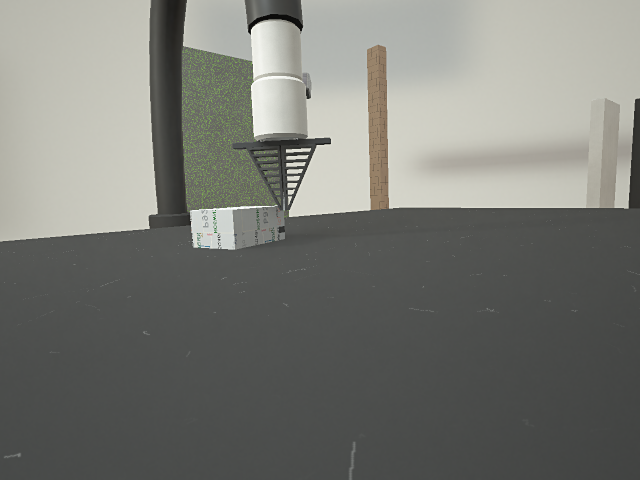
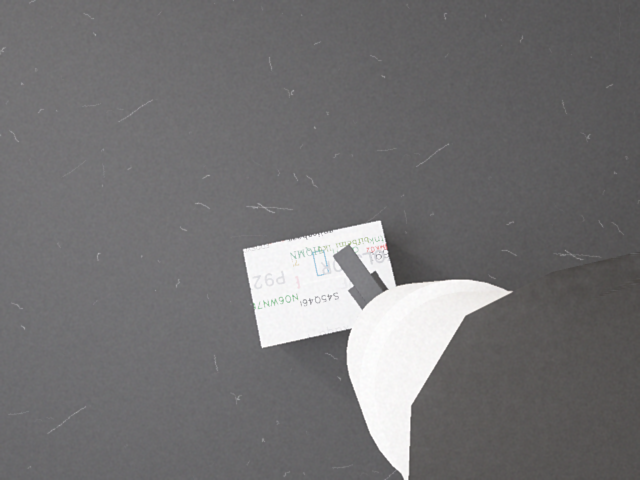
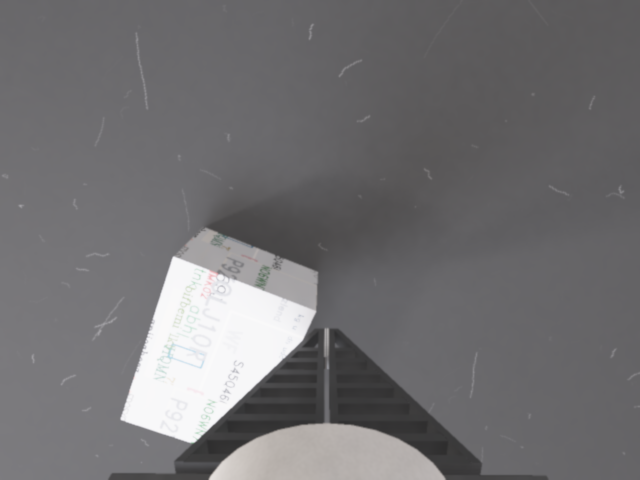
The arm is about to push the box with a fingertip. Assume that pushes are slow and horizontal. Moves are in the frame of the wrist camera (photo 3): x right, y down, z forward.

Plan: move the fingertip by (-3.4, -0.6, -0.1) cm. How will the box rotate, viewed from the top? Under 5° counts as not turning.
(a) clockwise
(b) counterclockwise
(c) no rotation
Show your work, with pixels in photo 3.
The push goes from (326, 334) to (240, 320).
In photo 3, it goes mostly left.
The center of mass is at (224, 342). Projected to the push's height, it's at (215, 361).
The push's line passes above the center of mass.
Pushing left, above the center of mass, turns it counterclockwise.
Answer: b

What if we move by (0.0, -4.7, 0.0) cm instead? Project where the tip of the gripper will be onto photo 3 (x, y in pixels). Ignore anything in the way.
(326, 214)
